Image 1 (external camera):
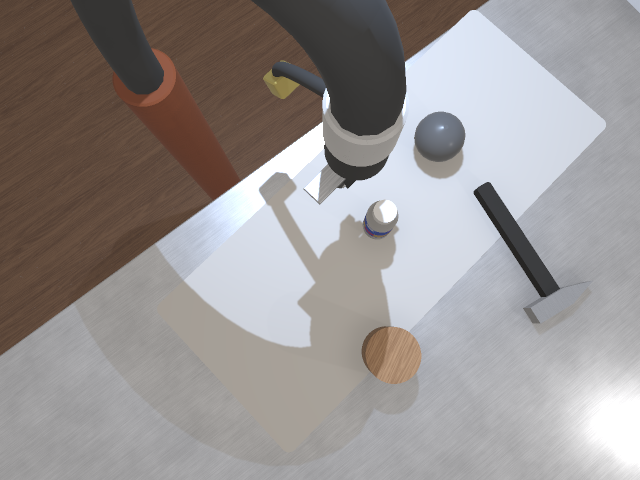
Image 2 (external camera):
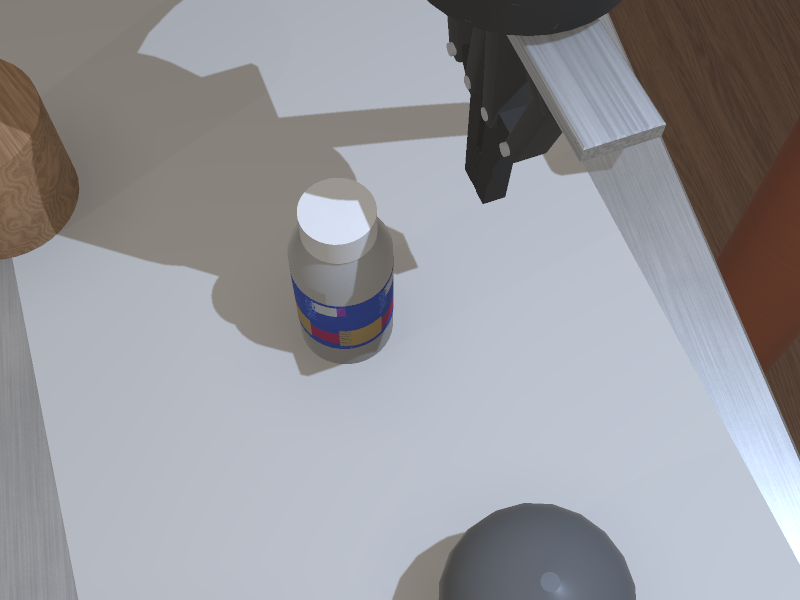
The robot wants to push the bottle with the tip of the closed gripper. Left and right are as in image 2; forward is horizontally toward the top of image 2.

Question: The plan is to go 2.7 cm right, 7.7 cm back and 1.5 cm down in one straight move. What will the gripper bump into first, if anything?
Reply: Nothing
